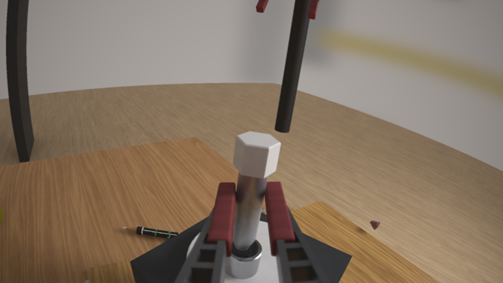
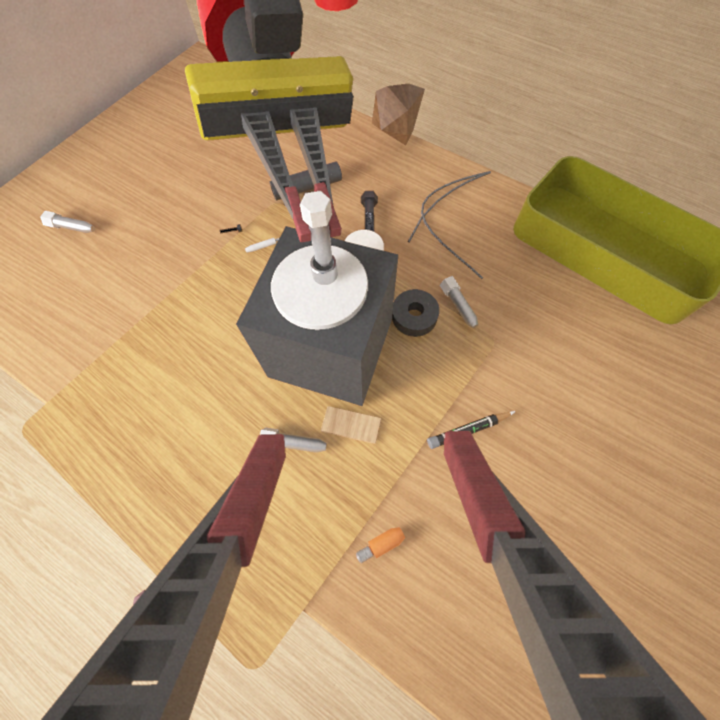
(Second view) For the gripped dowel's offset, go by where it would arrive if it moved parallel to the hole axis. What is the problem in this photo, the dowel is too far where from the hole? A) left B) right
B
